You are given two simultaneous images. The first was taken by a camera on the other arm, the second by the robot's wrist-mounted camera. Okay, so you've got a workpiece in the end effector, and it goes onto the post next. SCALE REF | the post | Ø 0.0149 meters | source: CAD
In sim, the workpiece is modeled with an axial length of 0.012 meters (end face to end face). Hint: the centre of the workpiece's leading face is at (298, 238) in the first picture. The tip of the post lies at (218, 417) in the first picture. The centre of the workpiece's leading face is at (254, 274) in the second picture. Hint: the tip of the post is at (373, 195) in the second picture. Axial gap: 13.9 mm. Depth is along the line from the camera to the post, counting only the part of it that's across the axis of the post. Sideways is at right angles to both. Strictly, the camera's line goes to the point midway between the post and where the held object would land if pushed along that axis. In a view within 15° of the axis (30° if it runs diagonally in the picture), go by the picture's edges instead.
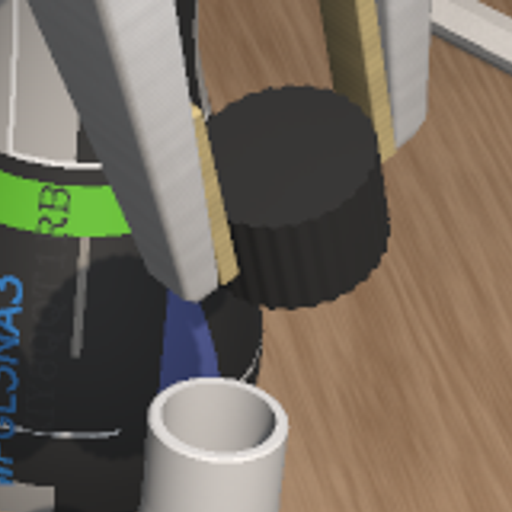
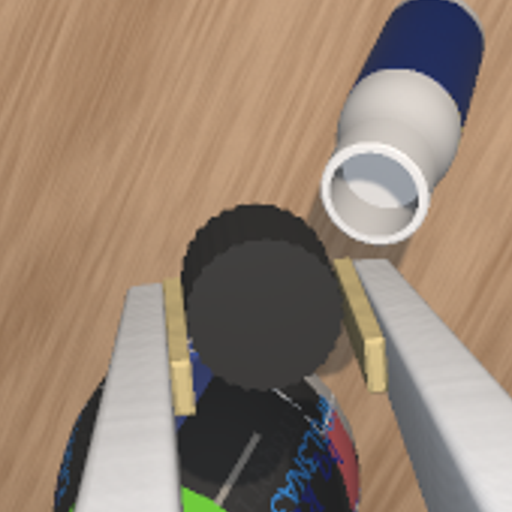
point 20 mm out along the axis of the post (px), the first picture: (235, 250)
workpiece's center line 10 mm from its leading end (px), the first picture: (284, 168)
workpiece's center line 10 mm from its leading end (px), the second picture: (263, 308)
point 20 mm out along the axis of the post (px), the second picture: (347, 261)
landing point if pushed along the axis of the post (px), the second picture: (278, 228)
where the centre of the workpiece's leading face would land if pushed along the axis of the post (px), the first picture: (284, 351)
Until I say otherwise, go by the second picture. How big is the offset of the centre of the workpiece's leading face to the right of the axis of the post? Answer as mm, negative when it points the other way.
-9.8
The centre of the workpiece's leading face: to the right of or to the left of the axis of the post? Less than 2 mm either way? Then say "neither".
left
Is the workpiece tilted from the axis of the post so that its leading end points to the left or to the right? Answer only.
left
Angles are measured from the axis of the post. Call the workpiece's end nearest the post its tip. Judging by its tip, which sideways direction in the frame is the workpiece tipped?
Left
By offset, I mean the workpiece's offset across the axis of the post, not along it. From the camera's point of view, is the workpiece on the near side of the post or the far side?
The far side.
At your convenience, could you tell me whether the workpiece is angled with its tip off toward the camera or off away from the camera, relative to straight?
Away
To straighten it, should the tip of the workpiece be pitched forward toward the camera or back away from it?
The tip should be pitched forward toward the camera.
